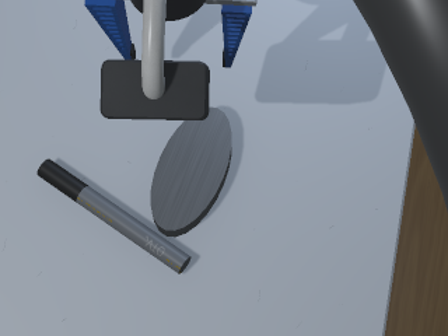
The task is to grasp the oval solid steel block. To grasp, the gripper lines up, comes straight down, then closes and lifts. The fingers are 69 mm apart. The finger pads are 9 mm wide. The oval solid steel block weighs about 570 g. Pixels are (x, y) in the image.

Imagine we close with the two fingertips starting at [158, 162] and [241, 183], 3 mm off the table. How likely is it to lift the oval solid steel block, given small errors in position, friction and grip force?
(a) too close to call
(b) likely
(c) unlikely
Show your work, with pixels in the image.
Way in: clear.
The fingers overlap it by 13 mm from their tips.
Width at the pads: 53 mm
Once gripped, the pads press on it head-on.
Weight: about 570 g
Center of mass: [192, 170], 2 mm horizontally from the middle of where it's gripped
The pads can hold that.
Answer: b
